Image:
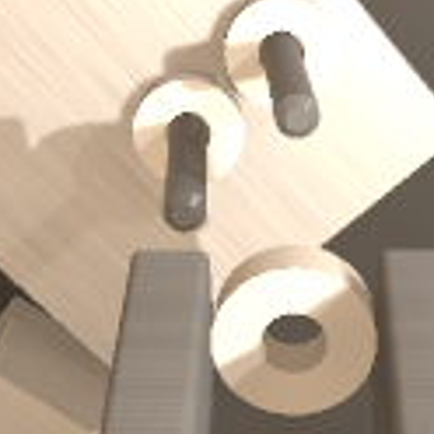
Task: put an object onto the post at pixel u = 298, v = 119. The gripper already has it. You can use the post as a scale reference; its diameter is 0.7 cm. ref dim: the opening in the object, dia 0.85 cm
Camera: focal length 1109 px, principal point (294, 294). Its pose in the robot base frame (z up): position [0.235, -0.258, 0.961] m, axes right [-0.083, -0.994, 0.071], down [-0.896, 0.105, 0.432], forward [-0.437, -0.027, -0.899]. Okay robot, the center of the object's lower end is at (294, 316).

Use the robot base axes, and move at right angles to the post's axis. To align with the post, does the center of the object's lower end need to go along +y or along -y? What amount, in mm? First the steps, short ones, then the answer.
Move right ≈ 5.9 mm, along [0.10, -1.00, 0.00]
Move to the far side ≈ -16.6 mm, along [-1.00, -0.10, 0.00]
y: 5.9 × -1.0 + -16.6 × -0.1 = -4.2 mm
=> 4.2 mm -y

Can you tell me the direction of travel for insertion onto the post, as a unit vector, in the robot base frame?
[0.00, 0.00, -1.00]

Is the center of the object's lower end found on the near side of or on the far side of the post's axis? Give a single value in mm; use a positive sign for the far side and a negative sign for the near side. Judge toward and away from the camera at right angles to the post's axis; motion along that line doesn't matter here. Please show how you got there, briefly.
Leading end at (294, 316), post at (298, 119)
Gap along the axis ≈ 30.6 mm
Pushed straight on, it lands at (280, 228)
Its miss has a component of 102.9 px to the far side
Scale that way ≈ 6.19 px/mm
Offset = 102.9 / 6.19 = 16.6 mm
=> 16.6

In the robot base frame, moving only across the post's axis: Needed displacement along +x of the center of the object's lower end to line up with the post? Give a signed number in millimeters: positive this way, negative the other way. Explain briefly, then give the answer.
Move right ≈ 5.9 mm, along [0.10, -1.00, 0.00]
Move to the far side ≈ -16.6 mm, along [-1.00, -0.10, 0.00]
x: 5.9 × 0.1 + -16.6 × -1.0 = 17.2 mm
=> 17.2
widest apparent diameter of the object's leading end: 157 px
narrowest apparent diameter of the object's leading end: 140 px
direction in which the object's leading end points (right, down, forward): [0.00, -0.43, 0.90]
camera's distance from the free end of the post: 16.8 cm
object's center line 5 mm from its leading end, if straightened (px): (296, 334)
